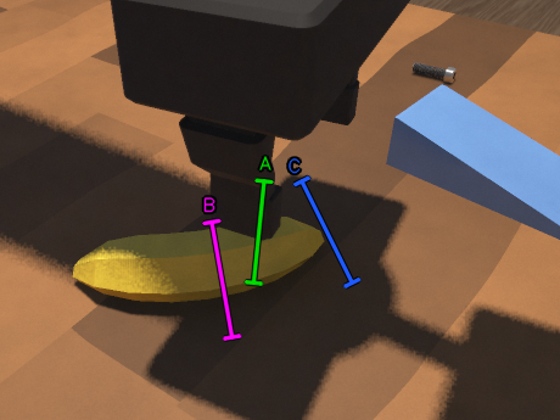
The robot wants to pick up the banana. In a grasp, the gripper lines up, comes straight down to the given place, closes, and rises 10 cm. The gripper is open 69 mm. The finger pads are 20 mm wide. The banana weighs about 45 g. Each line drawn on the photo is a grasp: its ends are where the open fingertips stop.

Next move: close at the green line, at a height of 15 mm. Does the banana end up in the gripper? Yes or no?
No
